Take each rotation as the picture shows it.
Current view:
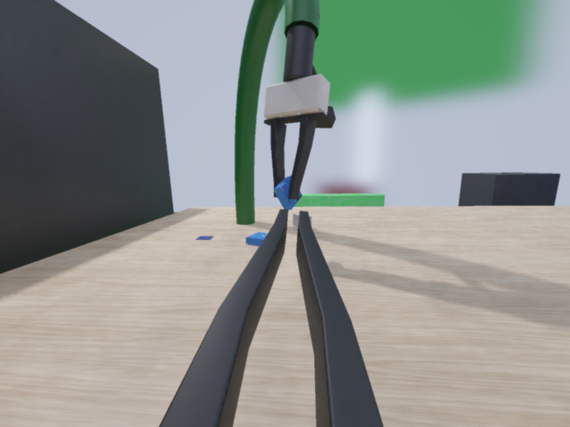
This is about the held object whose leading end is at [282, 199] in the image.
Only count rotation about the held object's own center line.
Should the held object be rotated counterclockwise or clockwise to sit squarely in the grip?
clockwise
